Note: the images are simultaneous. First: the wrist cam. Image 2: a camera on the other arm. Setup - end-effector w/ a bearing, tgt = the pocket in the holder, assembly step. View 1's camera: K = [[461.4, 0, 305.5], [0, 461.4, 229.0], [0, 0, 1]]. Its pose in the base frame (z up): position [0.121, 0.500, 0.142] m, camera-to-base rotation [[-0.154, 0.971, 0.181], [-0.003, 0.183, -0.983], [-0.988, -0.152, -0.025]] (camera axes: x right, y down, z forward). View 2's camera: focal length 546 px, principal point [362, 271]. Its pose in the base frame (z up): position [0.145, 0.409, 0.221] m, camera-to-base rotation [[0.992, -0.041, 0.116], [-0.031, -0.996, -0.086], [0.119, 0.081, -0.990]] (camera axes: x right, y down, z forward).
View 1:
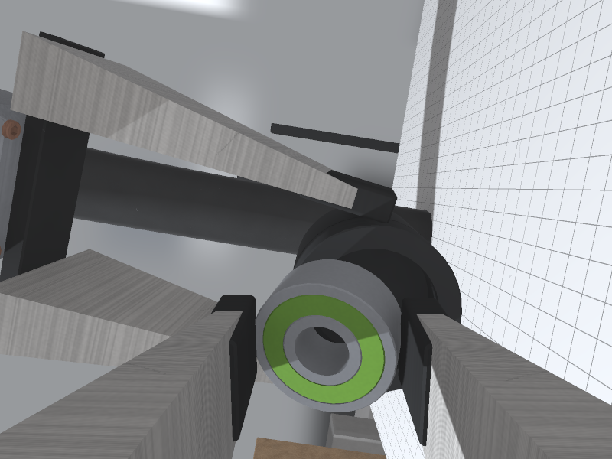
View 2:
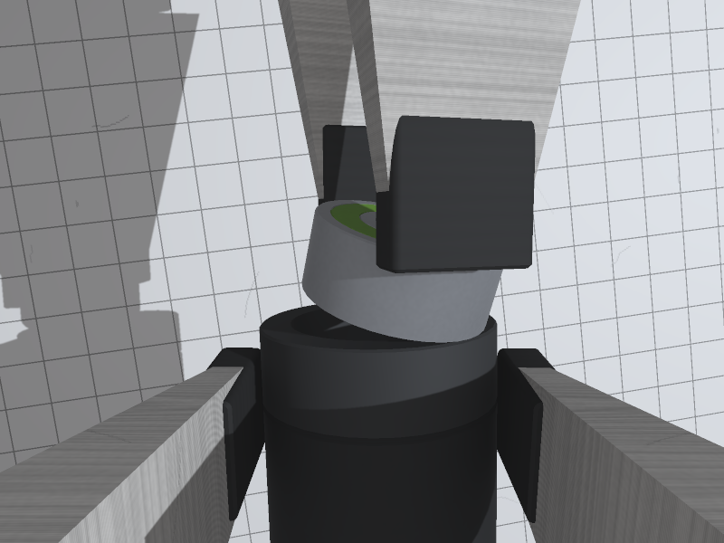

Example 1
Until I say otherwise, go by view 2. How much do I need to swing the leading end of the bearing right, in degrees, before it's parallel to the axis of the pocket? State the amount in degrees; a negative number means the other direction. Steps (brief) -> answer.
Leading end at [394, 297]
10 mm back along its center line: [407, 242]
If it were straight, that would be at [392, 239]
The difference has a component of 14.1 px right
At about 5.97 px/mm, that's 14.1 / 5.97 = 2.4 mm
Its rear end leans asin(2.4 / 10) = 14° that way, so its leading end points left
Final answer: 14
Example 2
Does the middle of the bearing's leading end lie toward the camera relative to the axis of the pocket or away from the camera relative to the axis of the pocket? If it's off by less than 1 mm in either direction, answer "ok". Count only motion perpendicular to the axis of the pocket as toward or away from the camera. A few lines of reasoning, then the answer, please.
View 2: leading end at [394, 297], pocket at [377, 319]
View 1: leading end at [335, 321], pocket at [372, 312]
Let g be the gap along the axis, d the offset away from view 2's camera, and s the offset to the right in view 2
s ≈ 3.1 mm
In view 2 it looks 3.6 mm out along the axis: 0.98 g + 0.21 d = 3.6
In view 1 it looks -9.2 mm across the axis (right is positive): 0.82 d - 0.57 s = -9.2
Solving: g = 5.6 mm, d = -9.1 mm
Final answer: toward
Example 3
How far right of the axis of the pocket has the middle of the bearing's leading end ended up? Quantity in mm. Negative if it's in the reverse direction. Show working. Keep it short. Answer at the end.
Leading end at [394, 297], pocket at [377, 319]
Gap along the axis ≈ 5.6 mm
Pushed straight in, it lands at [394, 329]
Its miss has a component of 17.1 px right
Scale that way ≈ 5.52 px/mm
Offset = 17.1 / 5.52 = 3.1 mm
Final answer: 3.1
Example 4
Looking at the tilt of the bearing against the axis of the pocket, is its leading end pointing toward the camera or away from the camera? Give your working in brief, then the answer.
If it were straight, the bearing would be seen about 80° from end-on
It's seen about 70° from end-on
Its rear end leans 80 - 70 = 10° toward the camera, so its leading end points away from the camera
Final answer: away
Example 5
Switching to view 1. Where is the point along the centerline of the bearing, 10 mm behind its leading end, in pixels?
[324, 344]
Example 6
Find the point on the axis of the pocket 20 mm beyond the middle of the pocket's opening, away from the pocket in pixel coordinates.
[382, 346]
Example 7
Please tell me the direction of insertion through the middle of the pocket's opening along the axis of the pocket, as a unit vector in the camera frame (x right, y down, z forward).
[0.04, -0.18, 0.98]
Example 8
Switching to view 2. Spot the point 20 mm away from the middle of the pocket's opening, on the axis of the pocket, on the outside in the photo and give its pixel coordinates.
[374, 213]
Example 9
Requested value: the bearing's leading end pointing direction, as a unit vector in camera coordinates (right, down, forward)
[-0.20, 0.93, 0.31]
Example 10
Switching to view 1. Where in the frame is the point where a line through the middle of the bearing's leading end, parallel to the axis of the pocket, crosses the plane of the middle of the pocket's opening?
[334, 312]
